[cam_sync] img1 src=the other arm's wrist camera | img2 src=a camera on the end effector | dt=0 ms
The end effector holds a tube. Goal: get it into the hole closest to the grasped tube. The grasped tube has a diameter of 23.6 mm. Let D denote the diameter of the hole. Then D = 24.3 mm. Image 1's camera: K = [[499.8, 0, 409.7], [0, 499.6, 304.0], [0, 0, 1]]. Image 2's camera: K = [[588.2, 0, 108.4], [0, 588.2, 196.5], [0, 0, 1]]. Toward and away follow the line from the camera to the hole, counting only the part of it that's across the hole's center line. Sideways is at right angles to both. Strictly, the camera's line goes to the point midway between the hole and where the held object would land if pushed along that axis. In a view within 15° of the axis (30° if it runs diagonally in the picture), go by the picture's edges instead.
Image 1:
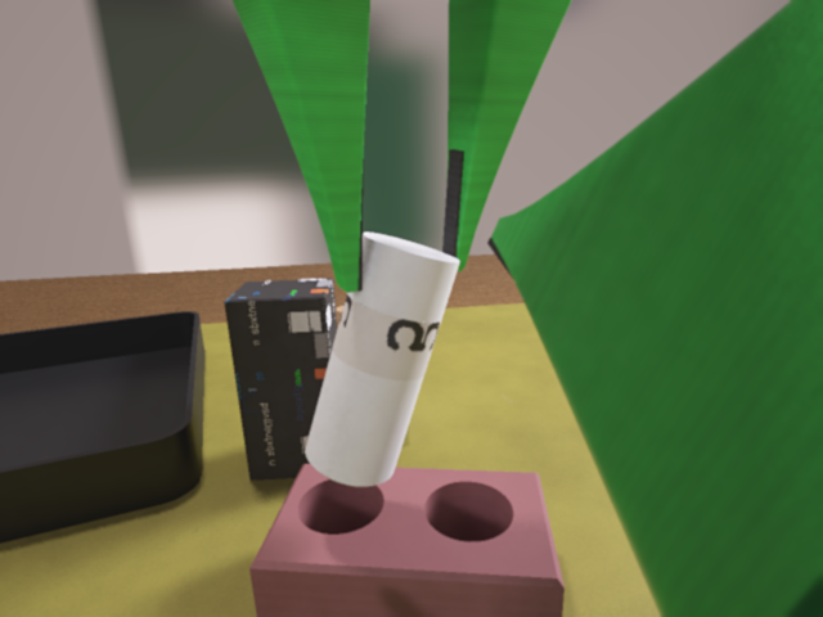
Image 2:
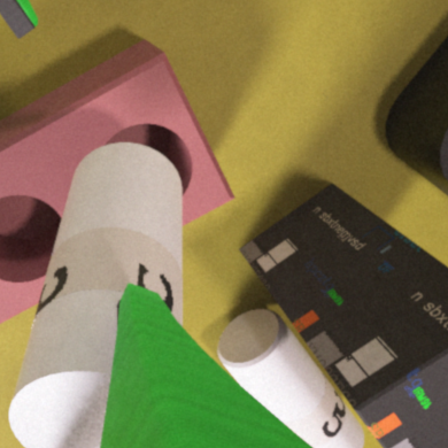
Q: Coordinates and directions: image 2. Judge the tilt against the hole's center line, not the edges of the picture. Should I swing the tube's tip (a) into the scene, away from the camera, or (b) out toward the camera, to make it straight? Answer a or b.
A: a
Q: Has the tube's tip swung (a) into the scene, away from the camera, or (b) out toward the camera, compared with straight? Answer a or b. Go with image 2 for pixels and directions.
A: b
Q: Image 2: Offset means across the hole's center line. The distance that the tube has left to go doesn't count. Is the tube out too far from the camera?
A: No
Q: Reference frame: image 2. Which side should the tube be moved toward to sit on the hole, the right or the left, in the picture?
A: right
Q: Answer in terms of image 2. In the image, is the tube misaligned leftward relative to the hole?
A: Yes
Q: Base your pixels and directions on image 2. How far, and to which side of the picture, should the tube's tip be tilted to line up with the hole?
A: 17° to the left
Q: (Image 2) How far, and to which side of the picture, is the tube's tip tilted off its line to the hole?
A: 17° to the right
